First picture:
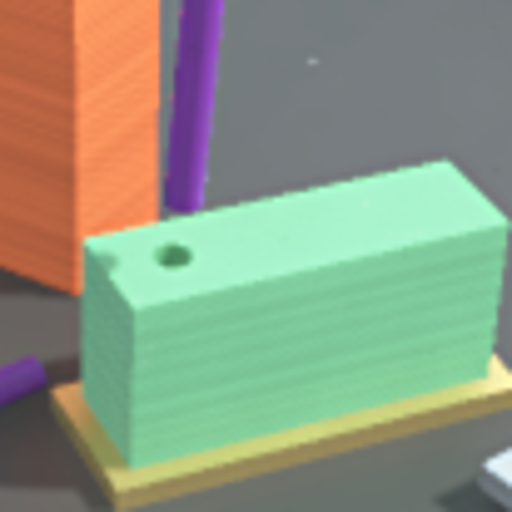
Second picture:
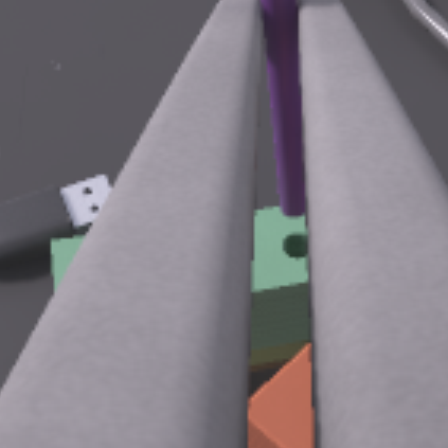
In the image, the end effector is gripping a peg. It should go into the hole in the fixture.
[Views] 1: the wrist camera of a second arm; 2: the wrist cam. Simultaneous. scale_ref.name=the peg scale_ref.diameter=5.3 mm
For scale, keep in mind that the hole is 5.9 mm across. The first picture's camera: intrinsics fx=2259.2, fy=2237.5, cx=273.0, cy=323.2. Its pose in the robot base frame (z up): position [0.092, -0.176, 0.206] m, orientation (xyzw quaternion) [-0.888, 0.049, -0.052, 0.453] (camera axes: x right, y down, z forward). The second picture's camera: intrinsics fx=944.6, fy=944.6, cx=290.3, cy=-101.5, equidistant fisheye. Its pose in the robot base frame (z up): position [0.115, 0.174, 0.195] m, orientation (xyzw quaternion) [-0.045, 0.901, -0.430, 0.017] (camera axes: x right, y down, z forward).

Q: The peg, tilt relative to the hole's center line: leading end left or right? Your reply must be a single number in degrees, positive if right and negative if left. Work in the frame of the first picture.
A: -3
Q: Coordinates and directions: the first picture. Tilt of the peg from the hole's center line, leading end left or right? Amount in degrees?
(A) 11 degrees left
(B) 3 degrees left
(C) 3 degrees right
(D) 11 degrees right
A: B
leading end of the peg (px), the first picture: (182, 202)
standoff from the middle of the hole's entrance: 10 mm
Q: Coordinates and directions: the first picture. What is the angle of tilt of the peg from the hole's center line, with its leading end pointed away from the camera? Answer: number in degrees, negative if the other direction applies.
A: 1
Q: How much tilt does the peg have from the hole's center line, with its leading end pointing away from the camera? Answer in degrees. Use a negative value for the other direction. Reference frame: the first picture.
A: 1
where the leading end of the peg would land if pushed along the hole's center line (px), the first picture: (180, 265)
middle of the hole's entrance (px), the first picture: (172, 255)
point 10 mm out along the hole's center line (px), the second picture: (298, 219)
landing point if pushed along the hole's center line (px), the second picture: (293, 234)
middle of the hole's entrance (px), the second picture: (297, 245)
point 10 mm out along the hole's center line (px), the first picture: (174, 195)
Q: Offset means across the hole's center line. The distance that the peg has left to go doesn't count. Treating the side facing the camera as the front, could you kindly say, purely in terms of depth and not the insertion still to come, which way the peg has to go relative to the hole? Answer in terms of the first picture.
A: Toward the back
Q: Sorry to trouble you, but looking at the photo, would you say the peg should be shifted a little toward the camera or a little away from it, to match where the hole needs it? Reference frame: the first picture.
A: away
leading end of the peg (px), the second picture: (294, 206)
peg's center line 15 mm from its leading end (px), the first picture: (192, 106)
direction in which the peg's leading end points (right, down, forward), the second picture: [0.04, 0.79, 0.61]
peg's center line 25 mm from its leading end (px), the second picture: (288, 124)
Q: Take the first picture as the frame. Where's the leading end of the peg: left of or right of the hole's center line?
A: right
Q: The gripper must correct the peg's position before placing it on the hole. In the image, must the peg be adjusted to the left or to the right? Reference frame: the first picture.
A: To the left
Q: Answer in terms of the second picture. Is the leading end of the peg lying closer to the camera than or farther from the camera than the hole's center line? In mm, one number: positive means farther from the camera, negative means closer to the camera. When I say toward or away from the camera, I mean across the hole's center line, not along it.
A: 3
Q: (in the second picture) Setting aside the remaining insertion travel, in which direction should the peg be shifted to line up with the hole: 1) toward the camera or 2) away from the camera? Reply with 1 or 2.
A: 1
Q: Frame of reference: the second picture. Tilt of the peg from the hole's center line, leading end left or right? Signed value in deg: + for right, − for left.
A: 3
